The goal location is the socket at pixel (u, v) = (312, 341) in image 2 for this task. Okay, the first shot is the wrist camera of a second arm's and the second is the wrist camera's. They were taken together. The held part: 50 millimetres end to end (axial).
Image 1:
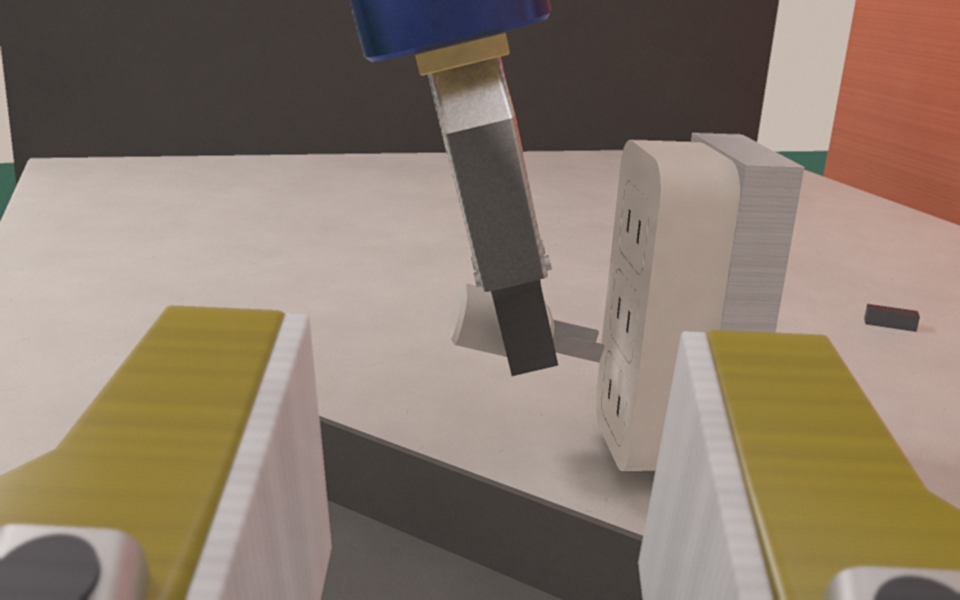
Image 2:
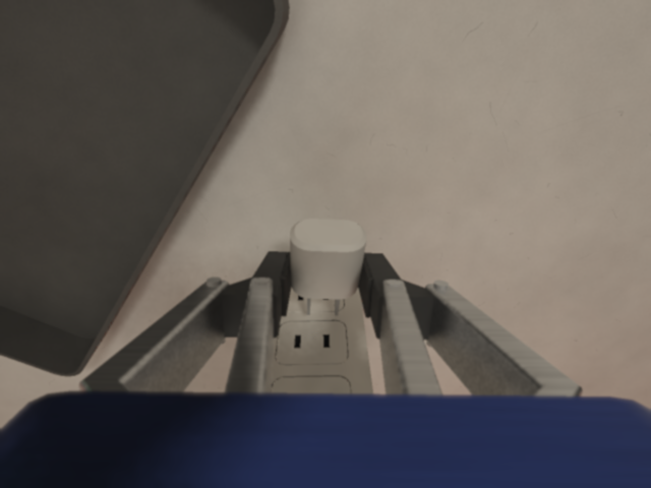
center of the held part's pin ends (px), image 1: (599, 346)
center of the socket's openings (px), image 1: (623, 314)
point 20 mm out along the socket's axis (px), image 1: (563, 314)
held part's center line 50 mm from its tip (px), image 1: (456, 312)
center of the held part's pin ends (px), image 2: (322, 310)
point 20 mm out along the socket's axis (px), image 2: (310, 308)
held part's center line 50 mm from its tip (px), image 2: (328, 232)
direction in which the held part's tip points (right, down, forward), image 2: [-0.05, 0.70, 0.71]
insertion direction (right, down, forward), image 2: [0.03, 0.83, 0.56]
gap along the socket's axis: 5.7 mm
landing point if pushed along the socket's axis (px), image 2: (322, 318)
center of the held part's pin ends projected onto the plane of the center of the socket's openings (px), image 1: (615, 346)
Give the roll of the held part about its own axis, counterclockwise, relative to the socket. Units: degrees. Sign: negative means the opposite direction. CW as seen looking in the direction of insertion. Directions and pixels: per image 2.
0.0
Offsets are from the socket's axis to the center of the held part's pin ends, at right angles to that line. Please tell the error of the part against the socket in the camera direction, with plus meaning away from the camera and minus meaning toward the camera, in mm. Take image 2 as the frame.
+13.2 mm
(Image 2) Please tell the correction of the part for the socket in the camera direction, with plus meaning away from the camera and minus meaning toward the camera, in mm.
-13.2 mm
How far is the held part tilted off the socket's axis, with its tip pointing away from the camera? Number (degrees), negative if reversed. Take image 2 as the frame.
11.9
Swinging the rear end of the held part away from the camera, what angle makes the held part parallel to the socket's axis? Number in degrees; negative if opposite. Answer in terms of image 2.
11.9
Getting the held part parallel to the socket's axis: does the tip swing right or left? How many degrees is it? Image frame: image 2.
right, 3.5 deg
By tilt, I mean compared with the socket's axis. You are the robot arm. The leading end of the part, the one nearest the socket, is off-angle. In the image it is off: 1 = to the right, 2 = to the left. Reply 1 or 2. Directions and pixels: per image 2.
2
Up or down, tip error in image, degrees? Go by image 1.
Down 12.4°
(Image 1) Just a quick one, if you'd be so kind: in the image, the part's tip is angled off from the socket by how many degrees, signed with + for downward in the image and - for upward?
+12.4°
